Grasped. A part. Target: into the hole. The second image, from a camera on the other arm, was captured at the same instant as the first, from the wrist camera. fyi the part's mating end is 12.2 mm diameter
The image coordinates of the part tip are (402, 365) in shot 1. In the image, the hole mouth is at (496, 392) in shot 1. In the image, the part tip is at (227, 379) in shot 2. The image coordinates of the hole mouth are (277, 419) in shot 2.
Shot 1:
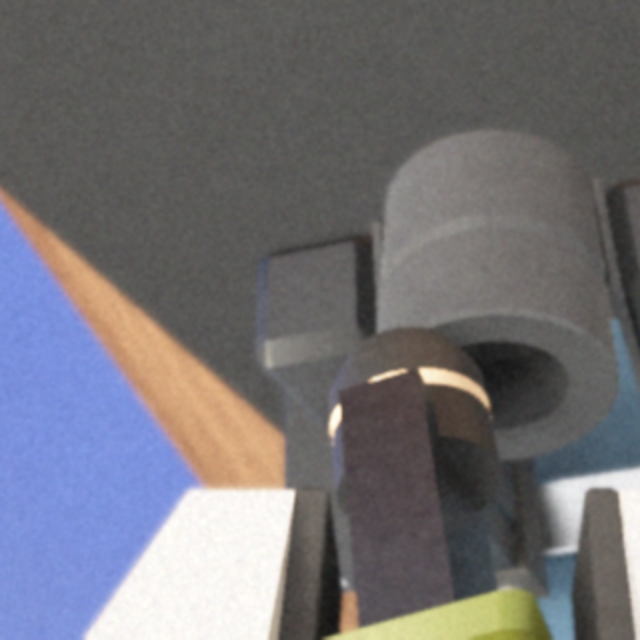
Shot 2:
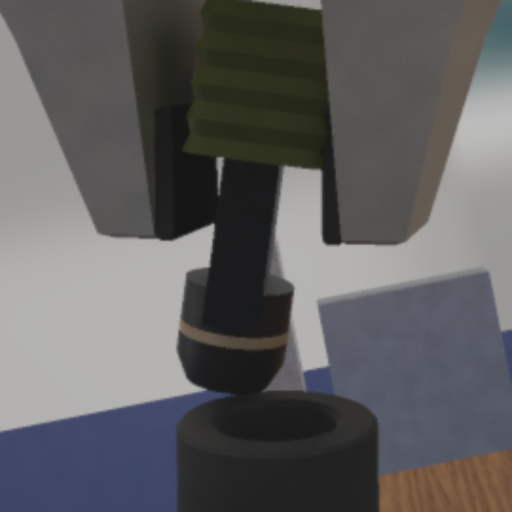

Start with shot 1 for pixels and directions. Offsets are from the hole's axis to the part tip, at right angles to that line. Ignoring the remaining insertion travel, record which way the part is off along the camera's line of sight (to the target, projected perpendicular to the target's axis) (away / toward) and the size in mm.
Toward, 6 mm
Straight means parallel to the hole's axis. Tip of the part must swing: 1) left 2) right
2
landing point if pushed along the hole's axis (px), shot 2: (227, 396)
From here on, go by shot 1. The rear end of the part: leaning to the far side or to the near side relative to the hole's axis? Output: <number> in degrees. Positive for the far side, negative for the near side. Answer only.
-1
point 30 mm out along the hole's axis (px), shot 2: (272, 132)
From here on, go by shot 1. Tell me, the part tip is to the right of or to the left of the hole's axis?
left
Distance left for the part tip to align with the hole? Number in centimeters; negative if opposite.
-0.8
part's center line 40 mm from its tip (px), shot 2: (274, 25)
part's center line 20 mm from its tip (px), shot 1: (436, 599)
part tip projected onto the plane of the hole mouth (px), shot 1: (403, 346)
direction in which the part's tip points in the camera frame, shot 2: [-0.13, 0.99, 0.04]
